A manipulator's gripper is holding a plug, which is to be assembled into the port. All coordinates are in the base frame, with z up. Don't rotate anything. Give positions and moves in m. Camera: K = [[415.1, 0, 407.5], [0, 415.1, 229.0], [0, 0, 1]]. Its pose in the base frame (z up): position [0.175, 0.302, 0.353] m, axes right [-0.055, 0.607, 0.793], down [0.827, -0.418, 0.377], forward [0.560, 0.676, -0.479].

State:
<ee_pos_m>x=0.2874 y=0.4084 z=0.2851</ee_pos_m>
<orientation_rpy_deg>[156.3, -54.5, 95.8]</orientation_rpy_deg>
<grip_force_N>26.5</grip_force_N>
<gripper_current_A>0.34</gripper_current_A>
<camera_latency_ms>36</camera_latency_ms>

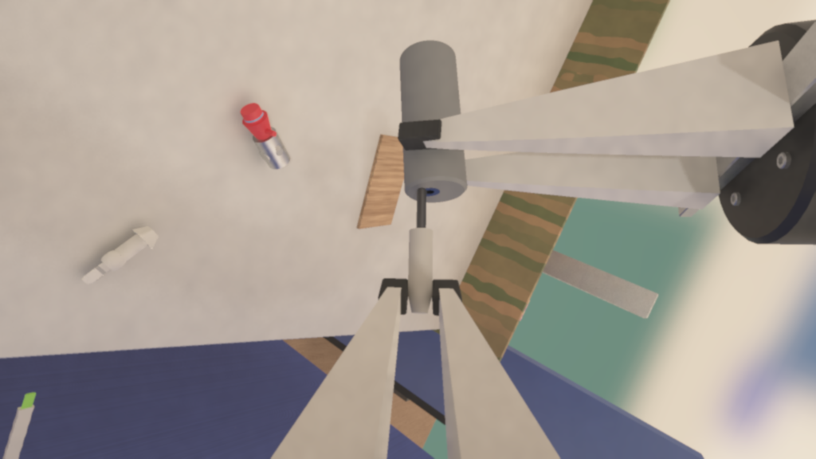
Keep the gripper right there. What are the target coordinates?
x=0.2874 y=0.4084 z=0.2851
